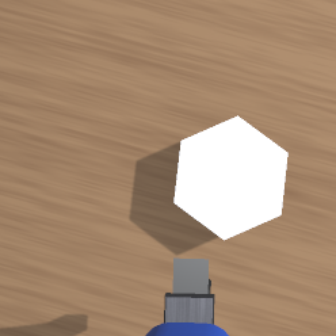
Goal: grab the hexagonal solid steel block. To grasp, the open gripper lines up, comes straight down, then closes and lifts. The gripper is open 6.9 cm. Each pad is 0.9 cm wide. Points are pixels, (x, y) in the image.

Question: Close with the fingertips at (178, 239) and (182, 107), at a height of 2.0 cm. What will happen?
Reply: It slips out of the fingers as they lift.
